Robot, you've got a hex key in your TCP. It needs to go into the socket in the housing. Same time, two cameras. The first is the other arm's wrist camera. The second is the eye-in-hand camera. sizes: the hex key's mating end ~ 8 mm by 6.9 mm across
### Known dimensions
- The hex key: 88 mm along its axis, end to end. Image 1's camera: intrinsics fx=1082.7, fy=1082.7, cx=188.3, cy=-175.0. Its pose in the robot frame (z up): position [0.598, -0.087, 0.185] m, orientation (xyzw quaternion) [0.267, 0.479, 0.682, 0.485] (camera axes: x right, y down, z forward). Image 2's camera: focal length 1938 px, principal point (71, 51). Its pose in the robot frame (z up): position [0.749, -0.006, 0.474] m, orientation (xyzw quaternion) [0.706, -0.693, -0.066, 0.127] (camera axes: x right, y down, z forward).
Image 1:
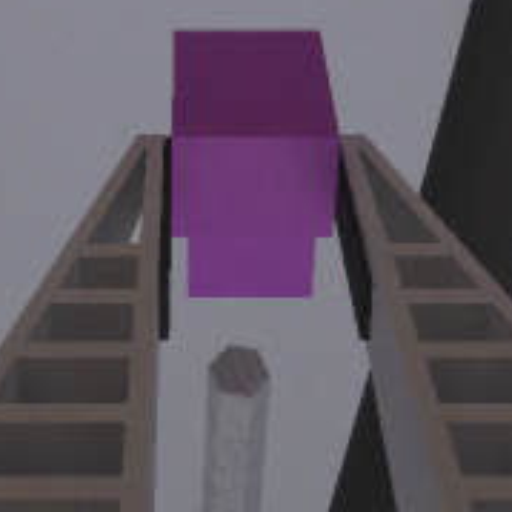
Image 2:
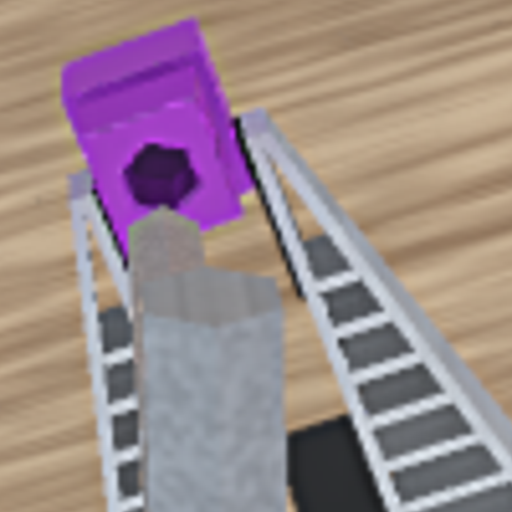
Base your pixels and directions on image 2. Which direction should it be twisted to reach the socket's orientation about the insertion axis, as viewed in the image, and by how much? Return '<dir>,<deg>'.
counterclockwise,18.5

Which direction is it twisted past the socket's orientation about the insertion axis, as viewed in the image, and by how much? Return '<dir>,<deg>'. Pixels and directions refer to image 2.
clockwise,18.5

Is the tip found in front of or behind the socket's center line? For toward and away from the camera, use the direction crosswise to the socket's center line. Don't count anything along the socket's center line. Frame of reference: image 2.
in front

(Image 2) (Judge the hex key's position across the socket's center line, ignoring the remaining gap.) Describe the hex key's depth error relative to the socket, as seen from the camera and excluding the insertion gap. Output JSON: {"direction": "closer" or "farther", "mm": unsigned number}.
{"direction": "closer", "mm": 1.7}

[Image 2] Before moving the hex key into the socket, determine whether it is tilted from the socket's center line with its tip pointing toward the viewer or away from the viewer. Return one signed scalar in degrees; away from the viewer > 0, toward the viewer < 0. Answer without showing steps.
1.5

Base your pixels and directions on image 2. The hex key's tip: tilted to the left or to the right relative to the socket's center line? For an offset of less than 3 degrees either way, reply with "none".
none

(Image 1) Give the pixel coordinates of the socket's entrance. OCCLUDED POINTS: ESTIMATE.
(246, 246)

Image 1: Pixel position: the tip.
(239, 367)

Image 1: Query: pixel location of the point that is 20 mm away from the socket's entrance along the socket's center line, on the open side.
(242, 367)

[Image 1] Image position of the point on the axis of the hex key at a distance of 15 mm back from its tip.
(234, 445)

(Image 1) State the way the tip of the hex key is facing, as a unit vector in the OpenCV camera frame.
[0.02, -0.90, -0.44]

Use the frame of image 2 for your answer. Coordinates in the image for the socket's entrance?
(160, 178)

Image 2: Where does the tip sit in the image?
(163, 243)

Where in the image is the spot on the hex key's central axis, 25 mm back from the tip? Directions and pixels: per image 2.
(175, 350)

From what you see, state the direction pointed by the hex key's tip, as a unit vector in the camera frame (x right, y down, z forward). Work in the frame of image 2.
[0.01, -0.26, 0.96]

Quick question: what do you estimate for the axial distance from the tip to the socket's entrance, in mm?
22.2

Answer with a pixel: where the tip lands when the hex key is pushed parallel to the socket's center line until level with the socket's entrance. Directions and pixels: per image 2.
(157, 163)

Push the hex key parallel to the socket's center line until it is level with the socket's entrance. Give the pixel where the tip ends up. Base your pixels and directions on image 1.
(243, 235)

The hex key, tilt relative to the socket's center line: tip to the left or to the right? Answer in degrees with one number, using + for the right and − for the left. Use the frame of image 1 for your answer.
1.2
